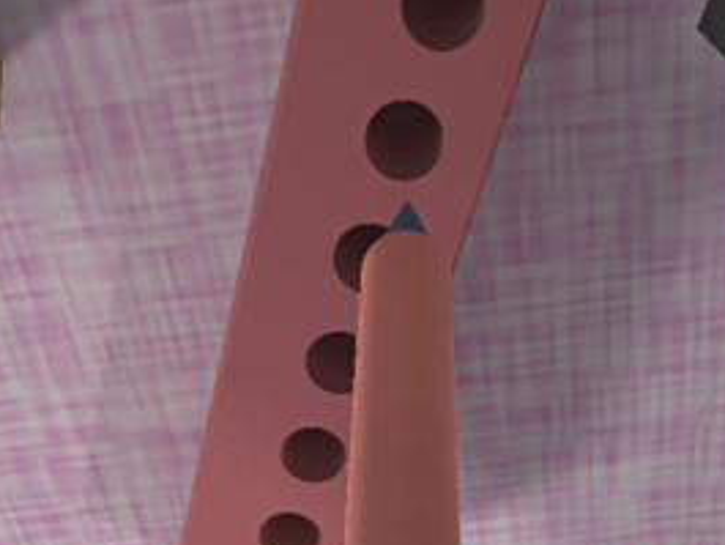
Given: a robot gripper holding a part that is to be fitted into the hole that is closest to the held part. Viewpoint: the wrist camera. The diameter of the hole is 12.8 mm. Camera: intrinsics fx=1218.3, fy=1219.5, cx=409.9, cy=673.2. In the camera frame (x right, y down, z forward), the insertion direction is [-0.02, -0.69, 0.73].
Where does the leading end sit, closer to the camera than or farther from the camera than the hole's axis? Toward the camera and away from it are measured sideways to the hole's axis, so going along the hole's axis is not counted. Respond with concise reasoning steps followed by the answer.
Leading end at [407, 204], hole at [404, 141]
Gap along the axis ≈ 19.9 mm
Pushed straight in, it lands at [404, 154]
Its miss has a component of 12.9 px farther from the camera
Scale that way ≈ 6.41 px/mm
Offset = 12.9 / 6.41 = 2.0 mm
=> Farther

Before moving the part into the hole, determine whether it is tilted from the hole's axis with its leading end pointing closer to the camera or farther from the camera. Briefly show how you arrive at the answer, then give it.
If it were straight, the part would be seen about 22° from end-on
It's seen about 25° from end-on
Its rear end leans 25 - 22 = 3° farther from the camera, so its leading end points closer to the camera
=> Closer

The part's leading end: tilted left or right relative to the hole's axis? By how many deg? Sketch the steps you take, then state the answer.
Leading end at [407, 204]
50 mm back along its center line: [404, 396]
If it were straight, that would be at [416, 376]
The difference has a component of 12.4 px left
At about 8.37 px/mm, that's 12.4 / 8.37 = 1.5 mm
Its rear end leans asin(1.5 / 50) = 2° that way, so its leading end points right
=> Right, 2 degrees

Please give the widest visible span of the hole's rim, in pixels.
82 px

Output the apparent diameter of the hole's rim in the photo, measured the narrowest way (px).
79 px

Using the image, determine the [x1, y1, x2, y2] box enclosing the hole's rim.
[364, 99, 444, 181]

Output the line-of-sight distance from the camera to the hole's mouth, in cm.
21.2 cm

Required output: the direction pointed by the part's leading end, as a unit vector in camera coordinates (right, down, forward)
[0.00, -0.73, 0.69]
